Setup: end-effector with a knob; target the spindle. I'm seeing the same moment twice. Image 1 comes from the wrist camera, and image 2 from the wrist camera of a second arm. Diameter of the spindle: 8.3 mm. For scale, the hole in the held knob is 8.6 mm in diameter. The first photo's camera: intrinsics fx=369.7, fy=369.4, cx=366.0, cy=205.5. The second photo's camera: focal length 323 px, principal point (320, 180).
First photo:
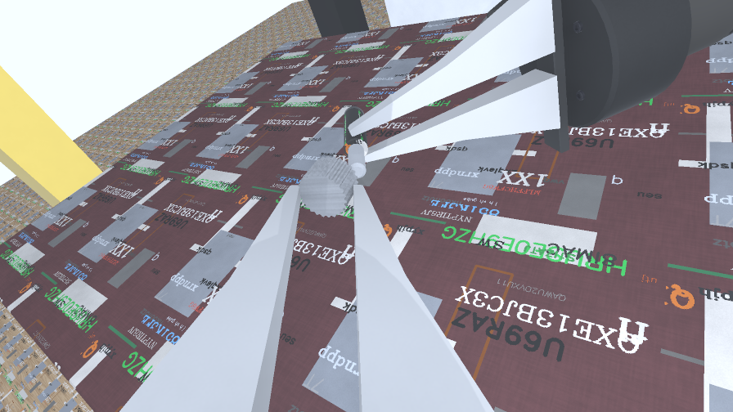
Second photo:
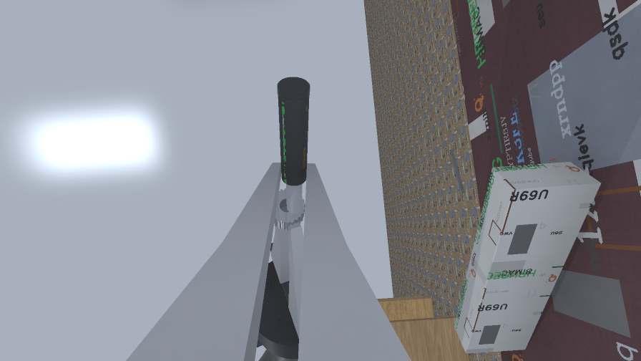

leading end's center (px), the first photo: (334, 177)
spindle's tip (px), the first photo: (357, 172)
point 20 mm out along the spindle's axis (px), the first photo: (358, 194)
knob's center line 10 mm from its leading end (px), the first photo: (326, 190)
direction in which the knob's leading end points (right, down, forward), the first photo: [0.30, -0.59, 0.75]
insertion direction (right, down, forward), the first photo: [-0.05, -0.55, 0.84]
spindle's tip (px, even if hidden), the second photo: (294, 209)
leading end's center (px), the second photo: (286, 205)
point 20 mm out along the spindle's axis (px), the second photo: (294, 230)
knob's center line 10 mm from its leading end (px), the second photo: (286, 210)
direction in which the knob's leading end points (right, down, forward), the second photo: [0.09, -0.42, -0.90]
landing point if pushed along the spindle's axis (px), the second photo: (286, 196)
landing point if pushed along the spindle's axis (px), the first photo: (335, 169)
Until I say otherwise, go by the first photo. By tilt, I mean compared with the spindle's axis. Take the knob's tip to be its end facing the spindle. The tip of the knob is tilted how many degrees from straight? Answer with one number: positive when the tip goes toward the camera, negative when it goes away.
+6°
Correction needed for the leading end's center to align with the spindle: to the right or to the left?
right
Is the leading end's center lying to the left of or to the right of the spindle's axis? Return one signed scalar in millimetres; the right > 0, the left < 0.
-10.2
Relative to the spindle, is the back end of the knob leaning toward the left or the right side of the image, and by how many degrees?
Toward the left side, 20 degrees
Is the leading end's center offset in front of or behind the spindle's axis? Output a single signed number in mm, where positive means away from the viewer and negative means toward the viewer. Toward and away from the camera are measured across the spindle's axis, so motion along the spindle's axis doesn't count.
-1.2
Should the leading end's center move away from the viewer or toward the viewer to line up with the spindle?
away
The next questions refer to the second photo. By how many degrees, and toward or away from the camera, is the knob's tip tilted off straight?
21 degrees, toward the camera.
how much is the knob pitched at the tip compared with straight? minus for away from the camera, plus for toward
+21°
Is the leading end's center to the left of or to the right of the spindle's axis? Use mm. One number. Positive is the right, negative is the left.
-4.2
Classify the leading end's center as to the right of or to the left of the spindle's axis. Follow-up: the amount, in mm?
4.2 mm left
